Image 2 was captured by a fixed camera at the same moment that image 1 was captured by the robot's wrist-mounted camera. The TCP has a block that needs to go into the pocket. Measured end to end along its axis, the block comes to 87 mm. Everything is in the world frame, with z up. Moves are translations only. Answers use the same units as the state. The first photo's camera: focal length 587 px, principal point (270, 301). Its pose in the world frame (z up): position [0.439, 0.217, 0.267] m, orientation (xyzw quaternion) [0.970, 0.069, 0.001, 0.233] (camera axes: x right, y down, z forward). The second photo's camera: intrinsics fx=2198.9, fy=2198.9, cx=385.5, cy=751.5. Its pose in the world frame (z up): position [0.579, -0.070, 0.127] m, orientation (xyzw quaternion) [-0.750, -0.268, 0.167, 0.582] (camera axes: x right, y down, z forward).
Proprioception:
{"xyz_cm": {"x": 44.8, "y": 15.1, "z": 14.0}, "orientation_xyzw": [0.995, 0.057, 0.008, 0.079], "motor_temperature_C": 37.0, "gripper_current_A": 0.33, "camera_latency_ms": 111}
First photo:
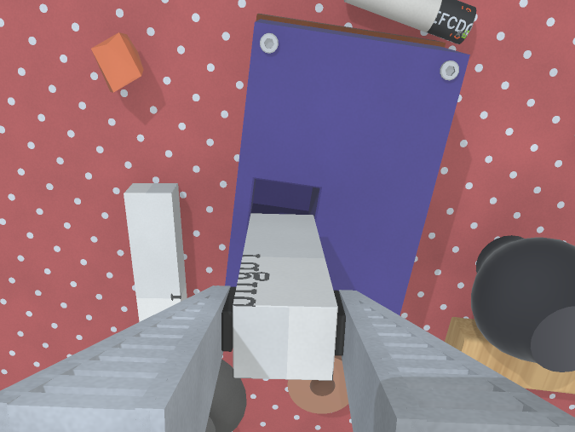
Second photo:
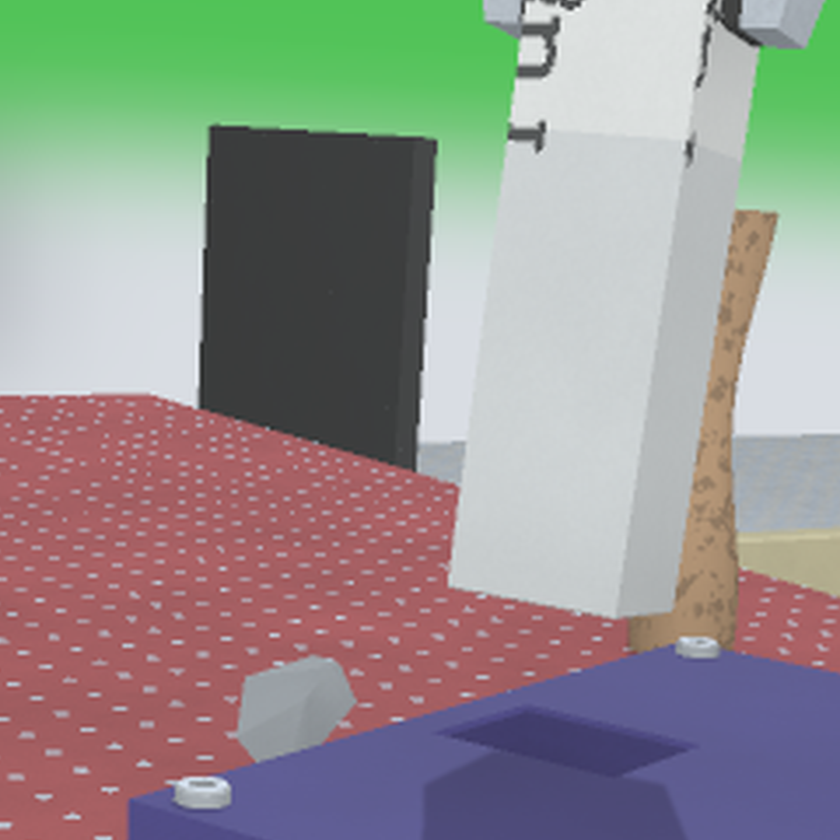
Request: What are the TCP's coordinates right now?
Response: {"x": 44.8, "y": 15.1, "z": 14.0}

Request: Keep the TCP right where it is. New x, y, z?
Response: {"x": 44.8, "y": 15.1, "z": 14.0}
